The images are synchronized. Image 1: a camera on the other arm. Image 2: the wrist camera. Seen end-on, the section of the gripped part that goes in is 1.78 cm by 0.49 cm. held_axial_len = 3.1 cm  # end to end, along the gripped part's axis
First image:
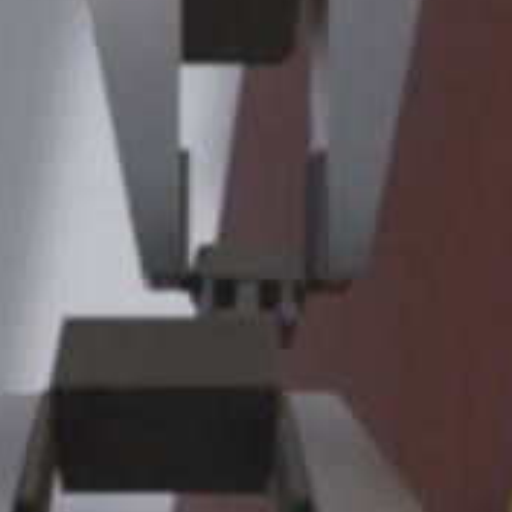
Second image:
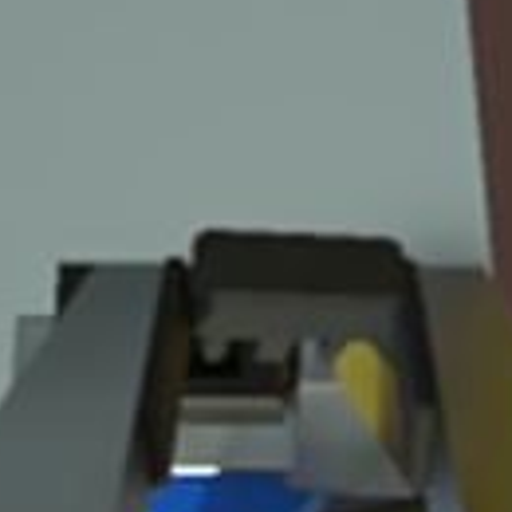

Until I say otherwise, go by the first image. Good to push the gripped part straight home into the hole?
Not yet. Tilt the gripped part's back end 6 degrees left and 4 degrees toward the camera, pivoting on its tip. Move the gripped part 1.28 cm left and 0.20 cm toward the camera. Then slide it straight in.

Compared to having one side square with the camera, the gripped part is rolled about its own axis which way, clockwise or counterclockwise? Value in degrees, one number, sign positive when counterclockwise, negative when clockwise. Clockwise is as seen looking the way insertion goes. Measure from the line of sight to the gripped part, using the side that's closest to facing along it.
0
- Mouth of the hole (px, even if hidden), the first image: [167, 349]
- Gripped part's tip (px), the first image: [244, 331]
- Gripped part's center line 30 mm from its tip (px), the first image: [249, 265]
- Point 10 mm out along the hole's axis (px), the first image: [167, 319]
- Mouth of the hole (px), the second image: [172, 356]
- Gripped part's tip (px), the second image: [269, 343]
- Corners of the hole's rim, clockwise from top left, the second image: [104, 334], [242, 336], [242, 378], [102, 376]
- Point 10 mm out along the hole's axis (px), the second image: [164, 341]
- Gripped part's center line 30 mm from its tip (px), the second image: [299, 270]
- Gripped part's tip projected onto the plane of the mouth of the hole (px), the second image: [269, 353]
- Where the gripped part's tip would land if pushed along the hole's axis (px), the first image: [247, 352]

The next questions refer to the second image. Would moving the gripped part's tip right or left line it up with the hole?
Left

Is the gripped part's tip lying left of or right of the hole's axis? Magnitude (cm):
Right, 1.30 cm
